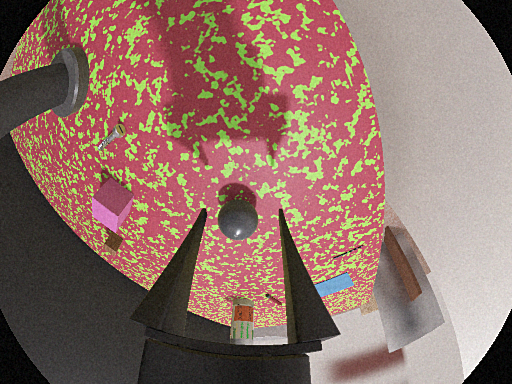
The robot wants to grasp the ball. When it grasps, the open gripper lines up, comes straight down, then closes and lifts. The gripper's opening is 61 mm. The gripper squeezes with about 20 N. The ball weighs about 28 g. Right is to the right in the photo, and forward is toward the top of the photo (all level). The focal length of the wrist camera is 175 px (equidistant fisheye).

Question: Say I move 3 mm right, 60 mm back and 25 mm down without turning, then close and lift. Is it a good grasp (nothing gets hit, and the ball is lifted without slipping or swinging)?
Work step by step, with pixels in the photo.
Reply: Open fingertips: [222, 234] and [274, 234]
Their height above the table: 23 mm
Way in: clear.
The fingers overlap it by 10 mm from their tips.
They only catch its edge, so the first finger pushes it aside.
Answer: No

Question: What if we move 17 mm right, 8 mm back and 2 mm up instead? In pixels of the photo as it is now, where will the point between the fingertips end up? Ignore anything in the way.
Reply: [262, 221]

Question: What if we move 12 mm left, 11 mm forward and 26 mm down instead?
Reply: [230, 183]

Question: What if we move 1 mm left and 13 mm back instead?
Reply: [241, 222]

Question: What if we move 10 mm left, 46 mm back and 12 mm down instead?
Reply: [235, 236]
